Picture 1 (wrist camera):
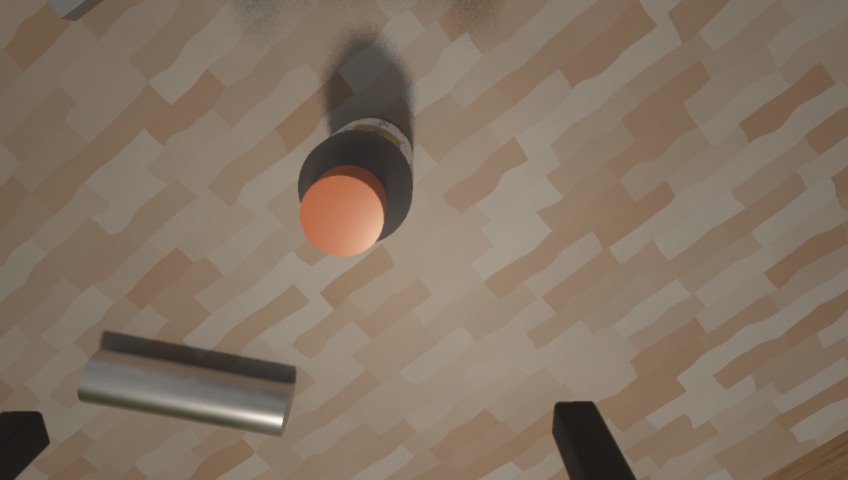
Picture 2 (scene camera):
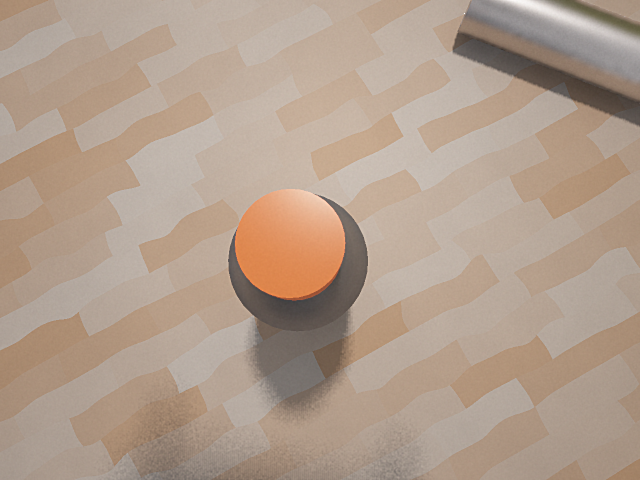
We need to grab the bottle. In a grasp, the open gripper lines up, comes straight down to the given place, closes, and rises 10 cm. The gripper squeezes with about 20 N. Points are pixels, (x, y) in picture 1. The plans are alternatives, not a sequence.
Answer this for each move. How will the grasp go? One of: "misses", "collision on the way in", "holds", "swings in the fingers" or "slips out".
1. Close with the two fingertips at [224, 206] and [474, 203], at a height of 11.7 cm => holds
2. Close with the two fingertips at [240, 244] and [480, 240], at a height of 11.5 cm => slips out
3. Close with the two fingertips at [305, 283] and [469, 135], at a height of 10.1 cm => slips out
